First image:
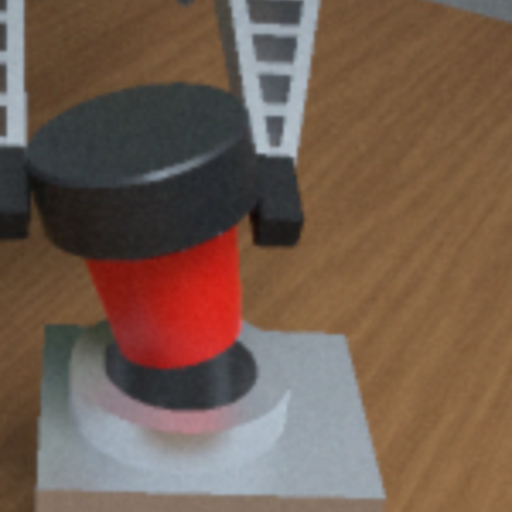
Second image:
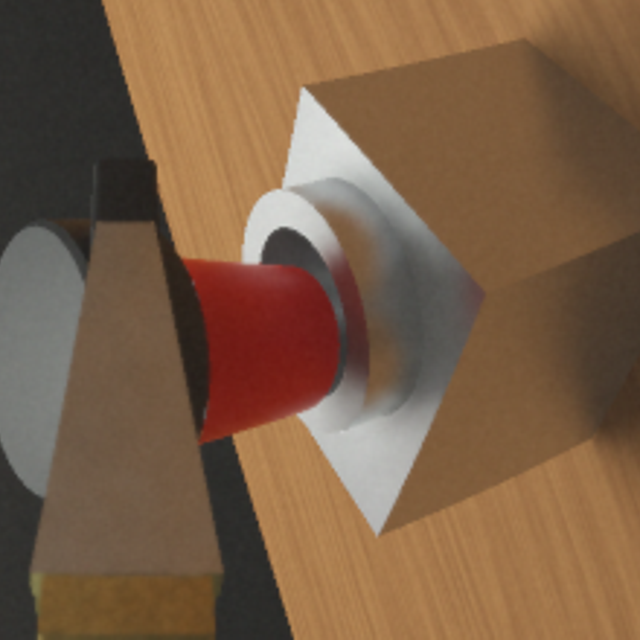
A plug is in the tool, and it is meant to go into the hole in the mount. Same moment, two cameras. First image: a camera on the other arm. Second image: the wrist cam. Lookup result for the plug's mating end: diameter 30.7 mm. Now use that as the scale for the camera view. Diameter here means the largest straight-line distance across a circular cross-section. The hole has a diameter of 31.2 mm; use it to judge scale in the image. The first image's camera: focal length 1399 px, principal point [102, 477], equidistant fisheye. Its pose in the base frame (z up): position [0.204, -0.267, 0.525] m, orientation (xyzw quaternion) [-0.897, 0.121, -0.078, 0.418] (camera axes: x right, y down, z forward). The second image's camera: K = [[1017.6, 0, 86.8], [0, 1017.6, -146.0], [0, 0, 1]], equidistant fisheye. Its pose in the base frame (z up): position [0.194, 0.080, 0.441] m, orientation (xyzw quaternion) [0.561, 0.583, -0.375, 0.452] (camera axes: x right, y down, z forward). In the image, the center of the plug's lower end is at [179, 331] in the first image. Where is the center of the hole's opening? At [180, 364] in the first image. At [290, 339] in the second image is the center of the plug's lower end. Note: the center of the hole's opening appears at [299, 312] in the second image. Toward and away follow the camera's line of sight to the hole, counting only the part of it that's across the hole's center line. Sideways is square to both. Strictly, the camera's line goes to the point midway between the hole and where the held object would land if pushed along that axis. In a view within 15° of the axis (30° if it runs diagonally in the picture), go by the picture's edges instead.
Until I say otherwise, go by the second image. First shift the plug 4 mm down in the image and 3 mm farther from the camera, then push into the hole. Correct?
Not yet. That move goes the wrong way. Swing the plug's tail end 7° down in the image and 13° farther from the camera, pivoting on its leading end. Move the plug 4 mm up in the image and 3 mm farther from the camera. Then guide it straight in.
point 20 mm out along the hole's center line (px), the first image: [188, 280]
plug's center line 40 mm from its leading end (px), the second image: [72, 360]
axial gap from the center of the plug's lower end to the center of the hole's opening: 5 mm
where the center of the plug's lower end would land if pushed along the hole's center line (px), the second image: [314, 332]
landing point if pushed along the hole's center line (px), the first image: [178, 350]
